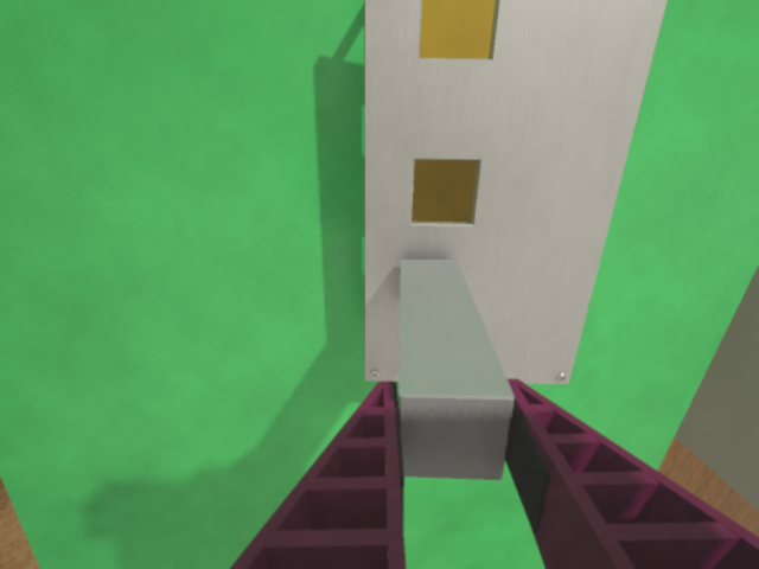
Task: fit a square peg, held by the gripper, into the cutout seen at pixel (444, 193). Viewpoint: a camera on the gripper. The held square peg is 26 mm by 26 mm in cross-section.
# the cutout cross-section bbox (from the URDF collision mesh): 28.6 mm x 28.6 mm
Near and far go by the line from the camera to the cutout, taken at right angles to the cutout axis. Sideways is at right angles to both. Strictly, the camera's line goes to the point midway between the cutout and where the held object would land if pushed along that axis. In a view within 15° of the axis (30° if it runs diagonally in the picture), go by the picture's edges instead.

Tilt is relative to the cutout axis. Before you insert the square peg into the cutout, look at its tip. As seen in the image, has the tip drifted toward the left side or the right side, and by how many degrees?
The right side, 2 degrees

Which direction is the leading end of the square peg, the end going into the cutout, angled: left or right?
right

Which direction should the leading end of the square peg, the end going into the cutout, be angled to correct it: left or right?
left

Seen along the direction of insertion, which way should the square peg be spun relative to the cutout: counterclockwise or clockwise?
It should be spun clockwise.

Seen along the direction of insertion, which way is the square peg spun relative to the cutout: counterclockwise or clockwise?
It's spun counterclockwise.

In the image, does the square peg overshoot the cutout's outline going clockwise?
No.

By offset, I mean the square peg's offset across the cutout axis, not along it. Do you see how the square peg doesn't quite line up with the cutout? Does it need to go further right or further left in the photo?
It needs to go further right.

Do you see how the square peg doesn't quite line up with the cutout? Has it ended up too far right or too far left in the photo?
It's ended up too far left.

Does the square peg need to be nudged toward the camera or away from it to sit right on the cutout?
Toward it

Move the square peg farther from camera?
No

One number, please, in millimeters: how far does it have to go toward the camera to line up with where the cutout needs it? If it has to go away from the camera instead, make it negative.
+35 mm
